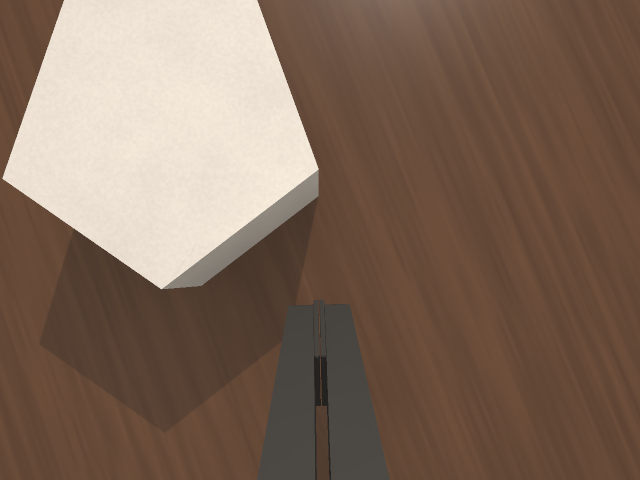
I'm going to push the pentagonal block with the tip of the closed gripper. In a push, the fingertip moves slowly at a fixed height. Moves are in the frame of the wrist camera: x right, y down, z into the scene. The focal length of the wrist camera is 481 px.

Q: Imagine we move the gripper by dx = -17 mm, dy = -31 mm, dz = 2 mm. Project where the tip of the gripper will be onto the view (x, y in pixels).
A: (243, 183)

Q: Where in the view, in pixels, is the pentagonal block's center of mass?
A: (182, 145)

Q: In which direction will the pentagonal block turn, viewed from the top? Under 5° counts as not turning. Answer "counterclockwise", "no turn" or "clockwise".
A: counterclockwise
